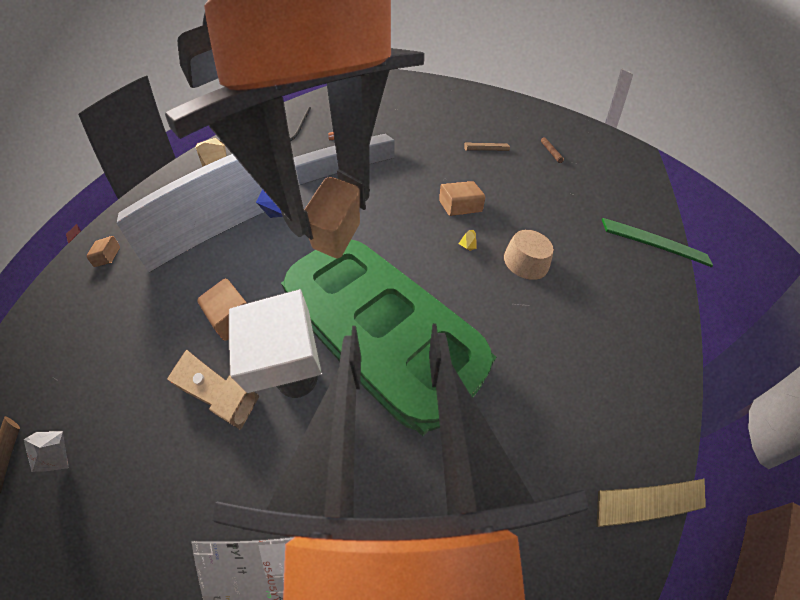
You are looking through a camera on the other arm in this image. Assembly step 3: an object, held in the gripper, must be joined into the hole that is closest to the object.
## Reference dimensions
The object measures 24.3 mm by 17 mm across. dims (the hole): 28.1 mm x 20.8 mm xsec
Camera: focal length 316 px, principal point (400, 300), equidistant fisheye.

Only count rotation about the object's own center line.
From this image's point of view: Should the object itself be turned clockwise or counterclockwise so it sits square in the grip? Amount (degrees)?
Clockwise, 26 degrees
